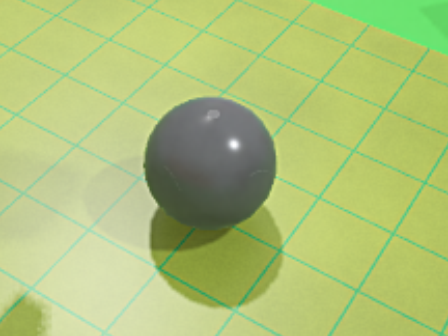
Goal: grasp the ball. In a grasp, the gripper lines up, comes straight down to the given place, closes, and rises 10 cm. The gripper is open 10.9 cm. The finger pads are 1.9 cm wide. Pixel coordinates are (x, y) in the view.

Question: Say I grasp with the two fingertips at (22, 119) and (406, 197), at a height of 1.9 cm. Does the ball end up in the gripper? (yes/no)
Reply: yes
